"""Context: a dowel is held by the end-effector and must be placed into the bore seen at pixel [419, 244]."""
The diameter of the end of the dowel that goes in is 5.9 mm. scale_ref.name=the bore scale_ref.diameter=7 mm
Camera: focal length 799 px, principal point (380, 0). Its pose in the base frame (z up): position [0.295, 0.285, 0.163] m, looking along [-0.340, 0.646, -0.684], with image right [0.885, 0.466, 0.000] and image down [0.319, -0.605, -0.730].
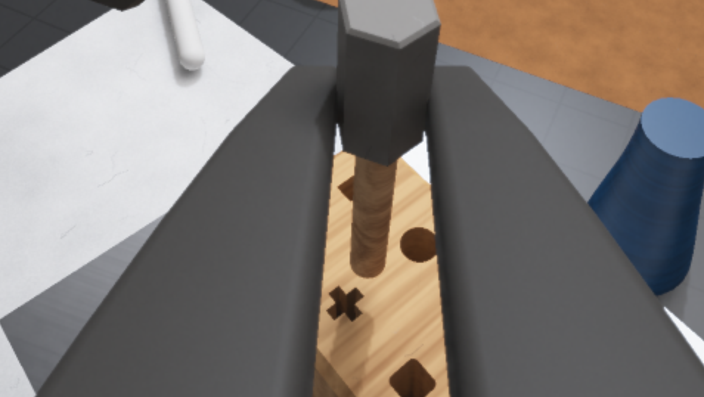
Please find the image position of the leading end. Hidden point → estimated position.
(367, 261)

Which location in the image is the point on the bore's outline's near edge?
(419, 262)

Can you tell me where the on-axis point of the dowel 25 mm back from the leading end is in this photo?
(374, 175)

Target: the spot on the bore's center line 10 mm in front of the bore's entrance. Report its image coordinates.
(421, 213)

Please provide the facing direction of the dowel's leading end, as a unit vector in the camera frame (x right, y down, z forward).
[-0.05, 0.71, 0.70]

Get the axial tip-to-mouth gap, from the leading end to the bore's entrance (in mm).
8.1

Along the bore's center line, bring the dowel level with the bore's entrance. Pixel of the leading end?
(368, 285)

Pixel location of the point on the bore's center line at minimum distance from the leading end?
(420, 219)

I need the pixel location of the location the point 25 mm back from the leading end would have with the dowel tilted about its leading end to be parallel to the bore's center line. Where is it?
(365, 172)

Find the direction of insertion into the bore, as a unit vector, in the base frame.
[0.00, 0.00, -1.00]

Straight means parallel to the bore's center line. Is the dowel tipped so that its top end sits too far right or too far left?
right

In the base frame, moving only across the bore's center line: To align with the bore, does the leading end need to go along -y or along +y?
+y

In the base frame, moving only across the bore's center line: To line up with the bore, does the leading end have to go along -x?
No

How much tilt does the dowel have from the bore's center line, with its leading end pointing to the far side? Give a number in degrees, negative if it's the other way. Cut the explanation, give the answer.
1

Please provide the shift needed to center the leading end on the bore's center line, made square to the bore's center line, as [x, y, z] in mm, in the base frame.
[4.3, 11.0, 0.0]

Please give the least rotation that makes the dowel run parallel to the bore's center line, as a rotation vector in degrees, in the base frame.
[0, -3, 0]

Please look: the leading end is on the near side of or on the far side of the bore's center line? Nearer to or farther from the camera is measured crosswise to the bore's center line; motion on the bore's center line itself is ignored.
Near side

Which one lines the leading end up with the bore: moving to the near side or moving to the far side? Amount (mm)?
8.0 mm to the far side

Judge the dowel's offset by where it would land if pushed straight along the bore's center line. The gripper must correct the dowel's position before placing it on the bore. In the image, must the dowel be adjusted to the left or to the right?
To the right
